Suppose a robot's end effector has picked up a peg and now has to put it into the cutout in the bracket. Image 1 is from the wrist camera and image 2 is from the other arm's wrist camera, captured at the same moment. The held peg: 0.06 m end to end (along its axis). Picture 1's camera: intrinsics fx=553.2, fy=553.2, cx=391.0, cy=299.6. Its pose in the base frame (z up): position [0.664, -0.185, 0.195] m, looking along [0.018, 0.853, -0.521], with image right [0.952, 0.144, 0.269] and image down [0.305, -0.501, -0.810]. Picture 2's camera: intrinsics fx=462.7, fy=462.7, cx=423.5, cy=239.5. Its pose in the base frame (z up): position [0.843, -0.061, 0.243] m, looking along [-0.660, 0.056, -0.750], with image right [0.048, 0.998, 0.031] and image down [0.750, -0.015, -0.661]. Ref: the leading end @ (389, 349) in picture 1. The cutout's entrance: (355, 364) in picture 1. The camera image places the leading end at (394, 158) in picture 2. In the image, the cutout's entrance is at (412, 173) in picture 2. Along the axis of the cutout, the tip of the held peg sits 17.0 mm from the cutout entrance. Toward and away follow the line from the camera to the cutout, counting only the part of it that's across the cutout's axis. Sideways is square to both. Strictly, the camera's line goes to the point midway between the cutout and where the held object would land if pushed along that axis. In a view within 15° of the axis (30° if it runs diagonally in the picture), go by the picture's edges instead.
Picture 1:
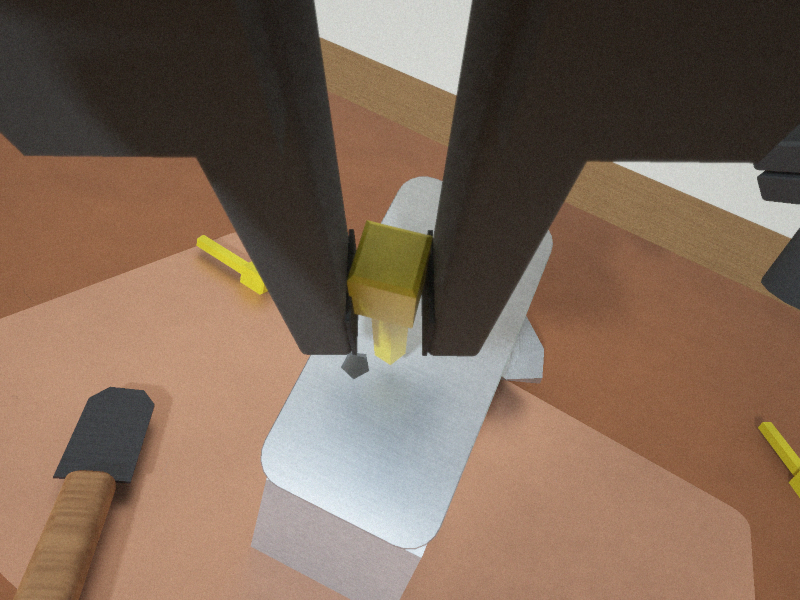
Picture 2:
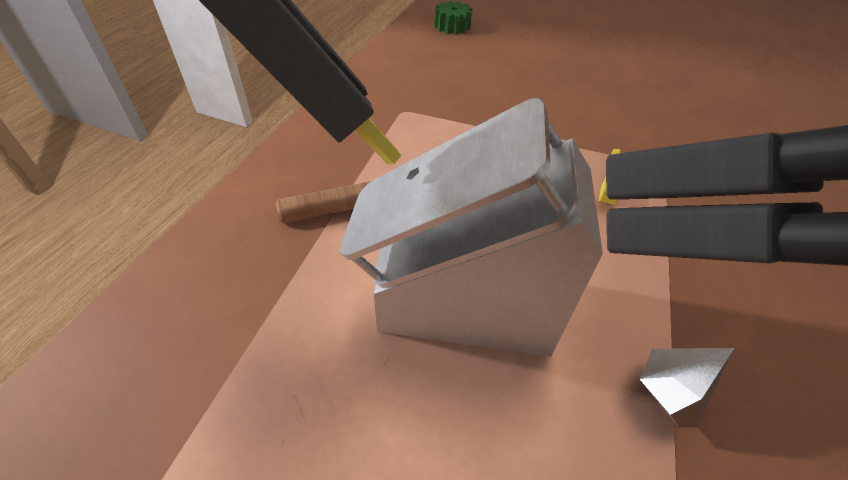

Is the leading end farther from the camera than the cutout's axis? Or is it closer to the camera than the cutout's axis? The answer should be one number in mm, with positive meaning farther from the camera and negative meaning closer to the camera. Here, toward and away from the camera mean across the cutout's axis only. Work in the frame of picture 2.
-10

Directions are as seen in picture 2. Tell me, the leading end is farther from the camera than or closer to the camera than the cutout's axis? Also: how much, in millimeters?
Closer, 10 mm

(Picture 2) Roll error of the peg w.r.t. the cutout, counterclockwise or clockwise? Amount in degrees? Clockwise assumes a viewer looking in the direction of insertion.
Counterclockwise, 10°

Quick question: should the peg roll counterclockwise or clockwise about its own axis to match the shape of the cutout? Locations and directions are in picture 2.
Clockwise
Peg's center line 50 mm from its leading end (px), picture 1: (390, 277)
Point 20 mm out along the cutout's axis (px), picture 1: (351, 346)
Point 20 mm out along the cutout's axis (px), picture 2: (387, 146)
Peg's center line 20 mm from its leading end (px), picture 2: (366, 128)
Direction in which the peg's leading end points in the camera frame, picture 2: [0.60, 0.60, 0.54]
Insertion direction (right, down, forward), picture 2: [0.60, 0.60, 0.54]
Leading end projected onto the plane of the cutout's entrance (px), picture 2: (416, 182)
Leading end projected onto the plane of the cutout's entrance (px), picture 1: (389, 365)
